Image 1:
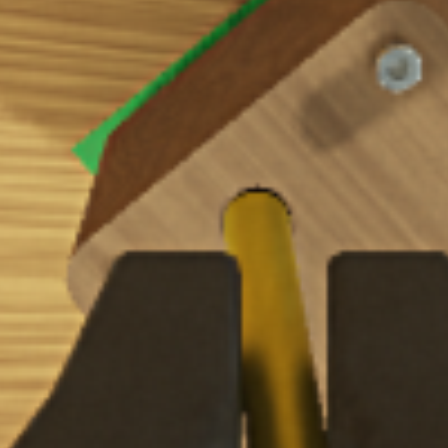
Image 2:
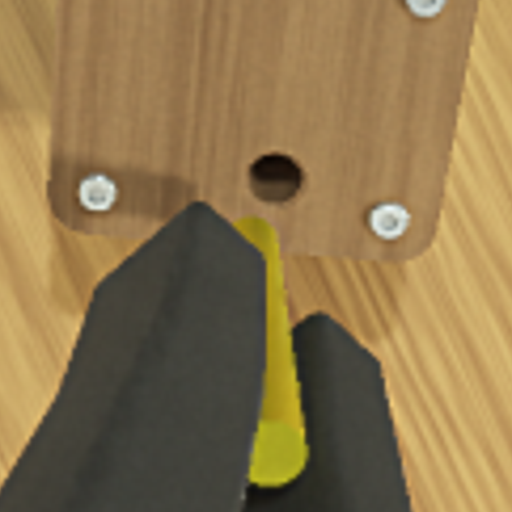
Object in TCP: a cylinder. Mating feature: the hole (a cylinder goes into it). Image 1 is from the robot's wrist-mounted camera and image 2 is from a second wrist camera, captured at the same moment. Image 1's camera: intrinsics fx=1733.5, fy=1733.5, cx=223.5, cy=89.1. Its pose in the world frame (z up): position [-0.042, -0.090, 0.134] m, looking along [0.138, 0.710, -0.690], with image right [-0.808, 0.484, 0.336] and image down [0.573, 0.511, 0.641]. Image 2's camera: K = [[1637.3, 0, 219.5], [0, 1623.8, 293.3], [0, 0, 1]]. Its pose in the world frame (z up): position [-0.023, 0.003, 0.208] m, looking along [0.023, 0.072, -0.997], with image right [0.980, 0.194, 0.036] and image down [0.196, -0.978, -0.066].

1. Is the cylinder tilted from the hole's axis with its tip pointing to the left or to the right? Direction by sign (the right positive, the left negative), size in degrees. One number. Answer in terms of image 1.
-5

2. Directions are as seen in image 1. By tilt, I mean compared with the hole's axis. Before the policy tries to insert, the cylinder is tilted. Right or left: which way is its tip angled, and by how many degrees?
Left, 5 degrees

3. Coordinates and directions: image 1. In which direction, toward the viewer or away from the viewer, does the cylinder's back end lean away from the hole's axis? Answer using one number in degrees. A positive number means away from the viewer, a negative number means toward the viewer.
7

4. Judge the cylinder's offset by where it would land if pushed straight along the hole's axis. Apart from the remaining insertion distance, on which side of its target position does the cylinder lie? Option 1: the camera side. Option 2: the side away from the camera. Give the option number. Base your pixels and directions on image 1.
1

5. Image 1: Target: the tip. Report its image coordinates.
(255, 221)

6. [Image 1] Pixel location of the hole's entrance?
(258, 220)

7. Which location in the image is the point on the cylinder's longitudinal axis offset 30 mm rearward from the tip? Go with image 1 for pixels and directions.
(284, 427)

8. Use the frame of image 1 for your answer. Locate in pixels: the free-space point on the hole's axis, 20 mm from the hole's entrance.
(255, 311)

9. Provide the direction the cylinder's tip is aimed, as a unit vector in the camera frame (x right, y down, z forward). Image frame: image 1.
[-0.05, -0.40, 0.92]

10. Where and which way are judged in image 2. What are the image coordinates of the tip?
(250, 241)

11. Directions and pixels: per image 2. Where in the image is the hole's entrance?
(274, 181)

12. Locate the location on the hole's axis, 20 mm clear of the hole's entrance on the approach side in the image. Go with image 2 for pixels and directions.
(276, 270)

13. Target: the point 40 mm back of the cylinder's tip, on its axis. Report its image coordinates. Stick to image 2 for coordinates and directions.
(266, 407)

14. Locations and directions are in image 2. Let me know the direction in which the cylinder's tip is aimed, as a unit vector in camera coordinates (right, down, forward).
[-0.01, -0.37, 0.93]

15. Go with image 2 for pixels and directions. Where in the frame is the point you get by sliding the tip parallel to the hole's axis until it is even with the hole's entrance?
(251, 201)

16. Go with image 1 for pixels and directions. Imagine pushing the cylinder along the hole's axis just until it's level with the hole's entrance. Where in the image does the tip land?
(257, 183)

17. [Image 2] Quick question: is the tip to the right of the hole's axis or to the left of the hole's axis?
Left

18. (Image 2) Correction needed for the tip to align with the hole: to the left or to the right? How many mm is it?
Right, 2.5 mm

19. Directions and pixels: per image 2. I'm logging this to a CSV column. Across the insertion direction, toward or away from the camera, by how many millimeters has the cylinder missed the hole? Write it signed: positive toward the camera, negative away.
-2.4
